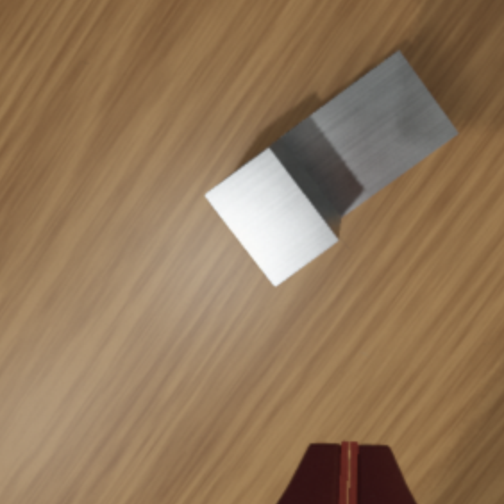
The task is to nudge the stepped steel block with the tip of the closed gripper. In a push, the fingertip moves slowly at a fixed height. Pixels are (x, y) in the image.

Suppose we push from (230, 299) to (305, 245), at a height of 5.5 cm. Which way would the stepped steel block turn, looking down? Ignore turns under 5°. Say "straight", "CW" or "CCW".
CCW
